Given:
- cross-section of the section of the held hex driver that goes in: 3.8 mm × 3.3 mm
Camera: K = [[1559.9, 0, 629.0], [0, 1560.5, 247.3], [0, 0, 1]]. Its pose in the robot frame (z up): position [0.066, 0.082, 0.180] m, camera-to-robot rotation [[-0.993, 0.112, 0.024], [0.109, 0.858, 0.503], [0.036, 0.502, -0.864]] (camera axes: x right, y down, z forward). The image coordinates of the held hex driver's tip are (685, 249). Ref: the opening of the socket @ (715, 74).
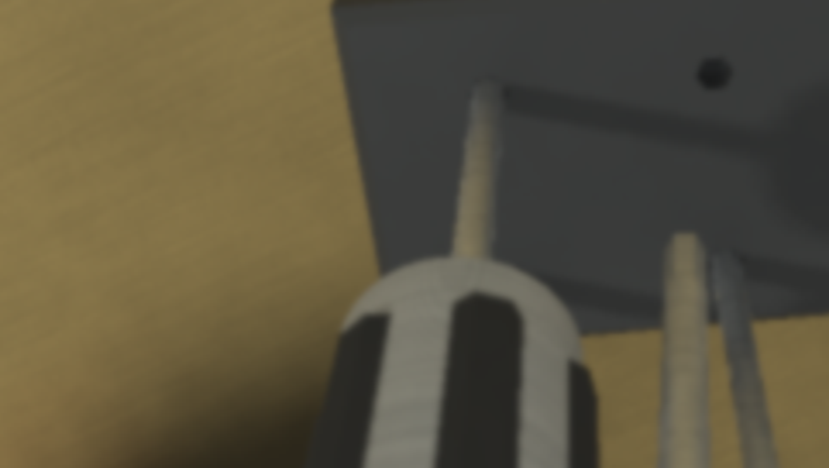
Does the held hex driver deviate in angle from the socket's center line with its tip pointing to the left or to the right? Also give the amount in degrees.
Right, 3°

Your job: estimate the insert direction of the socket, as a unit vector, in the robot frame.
[0.00, 0.00, -1.00]

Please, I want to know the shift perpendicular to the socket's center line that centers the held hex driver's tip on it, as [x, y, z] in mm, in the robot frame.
[-6.2, 1.5, 0.0]

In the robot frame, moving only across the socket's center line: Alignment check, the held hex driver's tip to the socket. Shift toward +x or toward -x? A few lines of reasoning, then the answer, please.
Move to the right ≈ 6.1 mm, along [-1.00, -0.06, 0.00]
Move further from the camera ≈ 1.9 mm, along [-0.06, 1.00, 0.00]
x: 6.1 × -1.0 + 1.9 × -0.06 = -6.2 mm
Final answer: -x

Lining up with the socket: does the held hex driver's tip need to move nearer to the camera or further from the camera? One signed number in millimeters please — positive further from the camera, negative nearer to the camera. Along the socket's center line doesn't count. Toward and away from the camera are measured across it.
1.9

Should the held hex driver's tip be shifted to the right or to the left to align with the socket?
Right

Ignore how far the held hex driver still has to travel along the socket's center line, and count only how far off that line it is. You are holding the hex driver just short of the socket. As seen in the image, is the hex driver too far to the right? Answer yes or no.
No

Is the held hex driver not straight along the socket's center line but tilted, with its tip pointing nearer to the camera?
No

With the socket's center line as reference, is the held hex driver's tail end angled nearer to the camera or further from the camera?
Nearer

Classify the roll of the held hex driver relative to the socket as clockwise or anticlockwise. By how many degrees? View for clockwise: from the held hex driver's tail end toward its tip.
Hard to tell from this view: probably between 16° clockwise and 12° anticlockwise. I'd look again from closer, or from another side.

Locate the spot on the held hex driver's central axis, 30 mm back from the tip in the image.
(684, 404)

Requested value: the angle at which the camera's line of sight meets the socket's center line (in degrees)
24°

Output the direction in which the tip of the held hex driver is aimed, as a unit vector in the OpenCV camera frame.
[0.03, -0.40, 0.92]

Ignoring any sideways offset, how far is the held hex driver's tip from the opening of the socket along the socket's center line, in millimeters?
42.1 mm

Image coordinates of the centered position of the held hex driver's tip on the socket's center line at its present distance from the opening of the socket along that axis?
(751, 255)

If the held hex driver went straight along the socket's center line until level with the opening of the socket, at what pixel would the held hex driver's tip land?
(661, 68)
